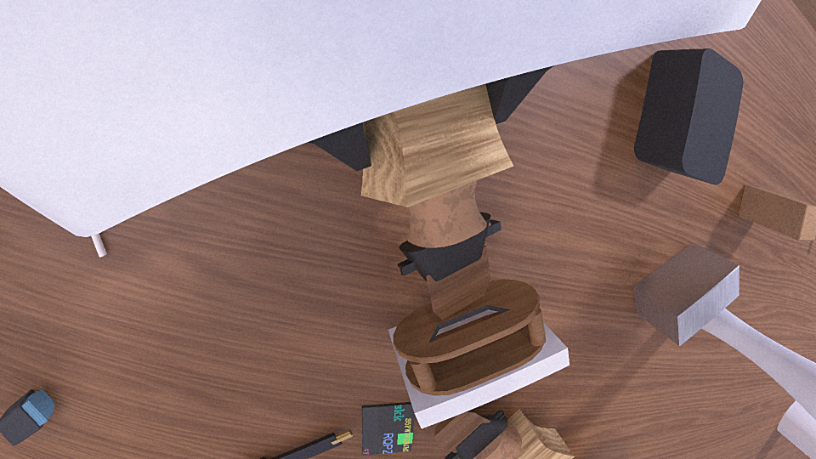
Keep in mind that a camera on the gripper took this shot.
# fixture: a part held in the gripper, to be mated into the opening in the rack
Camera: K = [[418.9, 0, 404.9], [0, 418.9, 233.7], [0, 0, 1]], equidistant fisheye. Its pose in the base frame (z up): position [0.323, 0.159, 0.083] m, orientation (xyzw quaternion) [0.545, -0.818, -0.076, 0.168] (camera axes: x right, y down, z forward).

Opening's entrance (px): [466, 320]
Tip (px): [459, 305]
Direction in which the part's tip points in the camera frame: [0.20, 0.92, 0.35]
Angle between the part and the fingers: 47.1 degrees
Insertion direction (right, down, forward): [0.30, 0.89, 0.35]
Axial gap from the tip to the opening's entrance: 3.3 mm
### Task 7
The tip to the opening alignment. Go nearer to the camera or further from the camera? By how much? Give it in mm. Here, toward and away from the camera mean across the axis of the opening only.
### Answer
Nearer, 4.1 mm
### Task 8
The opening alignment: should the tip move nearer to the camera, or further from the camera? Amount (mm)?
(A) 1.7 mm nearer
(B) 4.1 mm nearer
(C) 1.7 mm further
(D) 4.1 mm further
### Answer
B
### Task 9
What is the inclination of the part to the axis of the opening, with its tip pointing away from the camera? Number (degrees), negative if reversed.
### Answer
-0.7
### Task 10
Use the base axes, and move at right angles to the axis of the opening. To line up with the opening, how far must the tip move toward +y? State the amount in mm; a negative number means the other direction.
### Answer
0.0
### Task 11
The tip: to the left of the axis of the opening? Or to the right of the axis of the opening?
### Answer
Left
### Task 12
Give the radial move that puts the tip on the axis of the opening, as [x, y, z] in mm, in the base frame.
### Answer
[0.0, 0.0, 4.2]
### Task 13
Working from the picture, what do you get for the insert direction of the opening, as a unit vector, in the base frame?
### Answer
[-1.00, 0.05, 0.00]
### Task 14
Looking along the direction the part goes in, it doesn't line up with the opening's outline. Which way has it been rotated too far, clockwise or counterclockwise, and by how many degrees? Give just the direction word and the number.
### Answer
counterclockwise 22.6
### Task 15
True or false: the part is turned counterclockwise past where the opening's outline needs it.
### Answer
True
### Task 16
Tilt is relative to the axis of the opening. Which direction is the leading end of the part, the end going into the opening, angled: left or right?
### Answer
left
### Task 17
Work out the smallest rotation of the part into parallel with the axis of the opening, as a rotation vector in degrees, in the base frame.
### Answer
[0, 0, 6]
